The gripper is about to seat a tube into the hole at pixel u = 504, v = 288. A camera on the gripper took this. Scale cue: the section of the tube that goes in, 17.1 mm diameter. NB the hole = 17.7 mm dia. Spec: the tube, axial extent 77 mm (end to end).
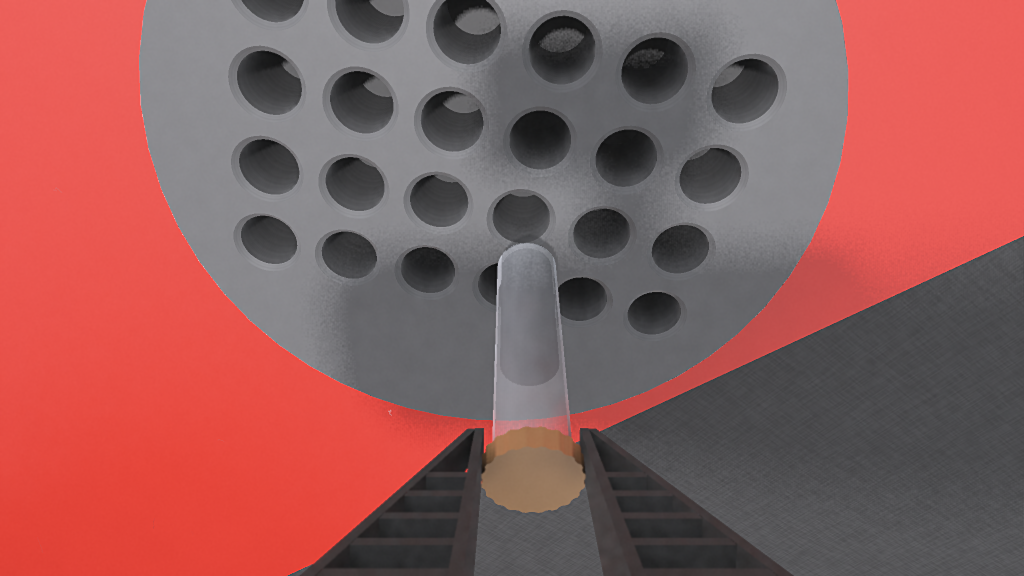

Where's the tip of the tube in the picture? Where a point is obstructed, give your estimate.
x=526, y=265

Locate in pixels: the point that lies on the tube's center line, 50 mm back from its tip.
x=530, y=386

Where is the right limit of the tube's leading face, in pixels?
x=552, y=266

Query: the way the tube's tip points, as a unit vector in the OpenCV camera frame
[0.00, -0.60, 0.80]

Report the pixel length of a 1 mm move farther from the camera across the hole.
2.5

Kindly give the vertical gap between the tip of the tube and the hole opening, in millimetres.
12.3 mm

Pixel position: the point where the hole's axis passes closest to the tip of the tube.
x=503, y=310

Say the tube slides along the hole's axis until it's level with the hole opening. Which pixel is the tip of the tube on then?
x=527, y=244

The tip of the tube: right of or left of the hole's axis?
right

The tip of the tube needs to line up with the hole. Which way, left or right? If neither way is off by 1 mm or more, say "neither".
left

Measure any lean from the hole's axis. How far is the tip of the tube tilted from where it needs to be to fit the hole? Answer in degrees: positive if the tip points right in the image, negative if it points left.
-2°

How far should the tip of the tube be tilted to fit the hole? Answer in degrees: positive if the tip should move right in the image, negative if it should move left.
+2°

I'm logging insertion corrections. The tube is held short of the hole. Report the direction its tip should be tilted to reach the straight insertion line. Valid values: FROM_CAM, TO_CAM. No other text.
FROM_CAM

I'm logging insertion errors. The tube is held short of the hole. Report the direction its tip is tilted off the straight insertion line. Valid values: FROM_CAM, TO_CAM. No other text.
TO_CAM

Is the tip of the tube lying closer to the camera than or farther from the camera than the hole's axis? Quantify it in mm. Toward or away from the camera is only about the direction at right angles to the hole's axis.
closer, 16.8 mm

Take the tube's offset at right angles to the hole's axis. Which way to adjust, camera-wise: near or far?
Far.

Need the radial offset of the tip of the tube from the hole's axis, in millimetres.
18.0 mm
